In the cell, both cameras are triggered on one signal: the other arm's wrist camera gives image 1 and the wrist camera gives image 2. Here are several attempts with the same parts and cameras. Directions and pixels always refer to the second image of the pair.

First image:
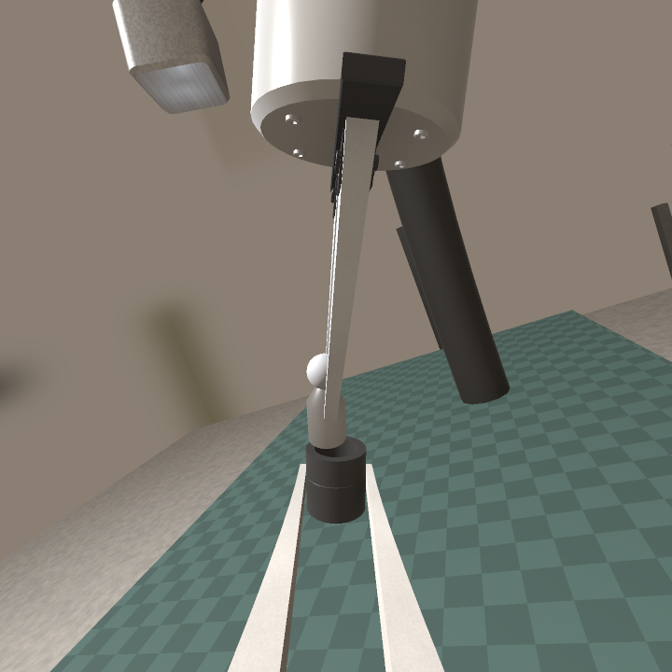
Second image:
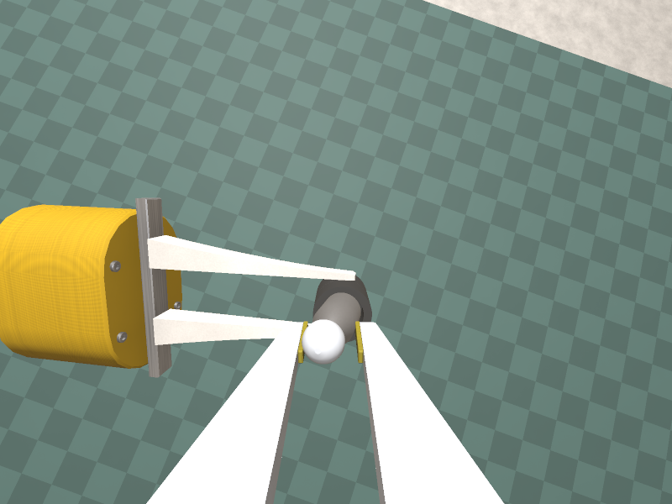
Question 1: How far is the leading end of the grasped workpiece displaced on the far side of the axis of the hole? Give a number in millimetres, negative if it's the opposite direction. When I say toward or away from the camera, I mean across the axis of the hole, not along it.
-3.8
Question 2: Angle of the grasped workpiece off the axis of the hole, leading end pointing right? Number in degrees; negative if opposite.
12
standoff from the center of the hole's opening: 4.4 mm

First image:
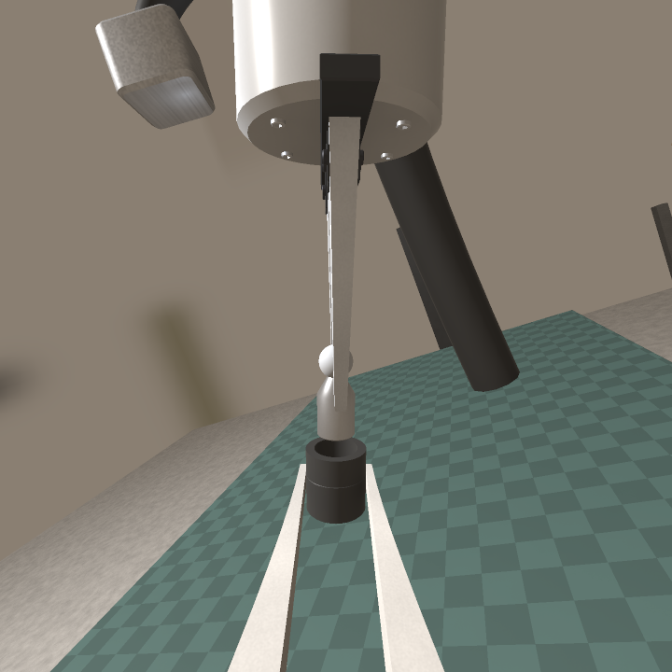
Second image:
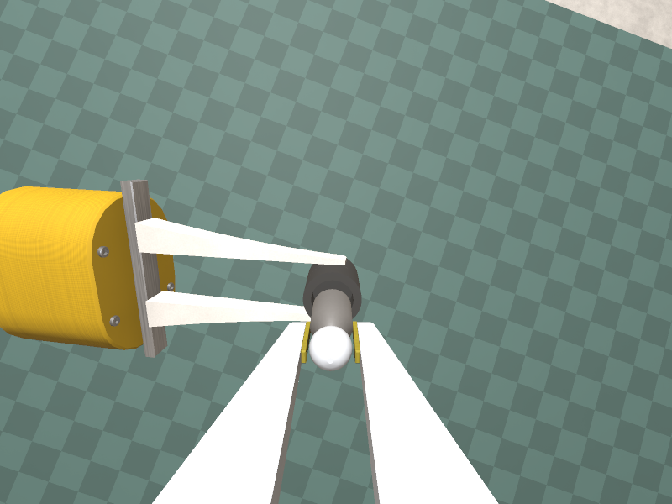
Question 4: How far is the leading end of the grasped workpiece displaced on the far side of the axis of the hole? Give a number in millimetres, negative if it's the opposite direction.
0.0
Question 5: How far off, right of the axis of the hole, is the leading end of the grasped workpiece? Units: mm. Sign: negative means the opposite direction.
0.0
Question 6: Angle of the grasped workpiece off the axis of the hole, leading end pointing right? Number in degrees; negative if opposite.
0
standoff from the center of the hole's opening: 6.3 mm

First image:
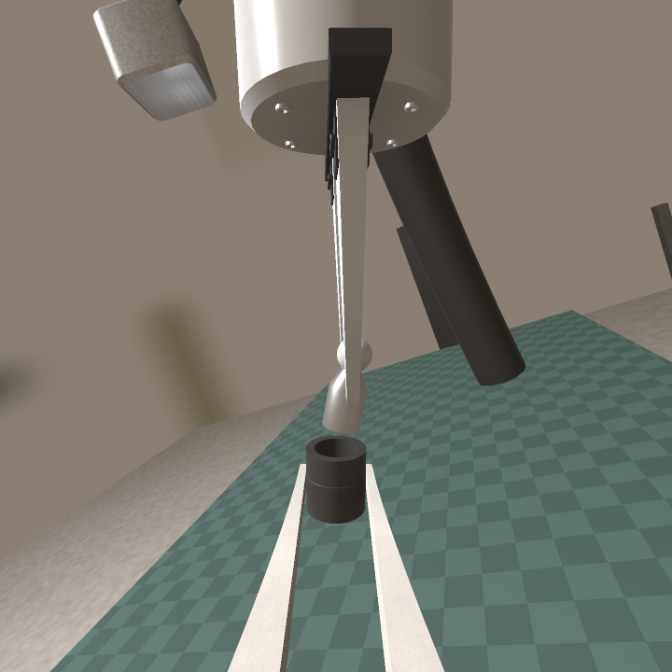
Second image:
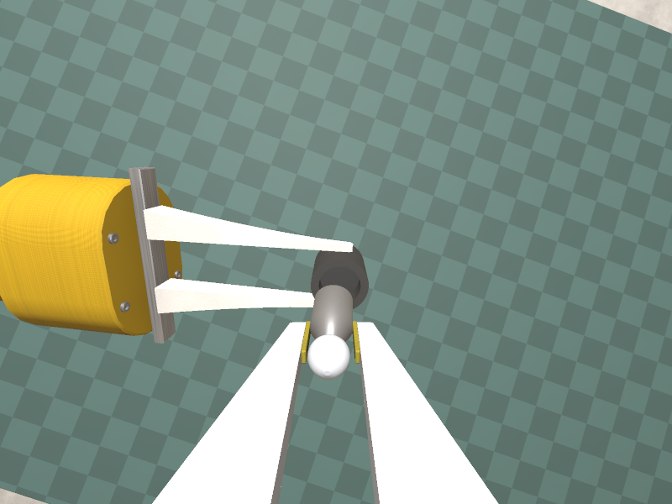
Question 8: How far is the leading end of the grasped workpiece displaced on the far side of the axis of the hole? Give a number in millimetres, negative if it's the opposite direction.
2.0
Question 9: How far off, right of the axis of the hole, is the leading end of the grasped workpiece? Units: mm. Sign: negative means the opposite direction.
-2.6
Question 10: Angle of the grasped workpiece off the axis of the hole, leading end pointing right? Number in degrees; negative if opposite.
2
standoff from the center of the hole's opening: 10.5 mm
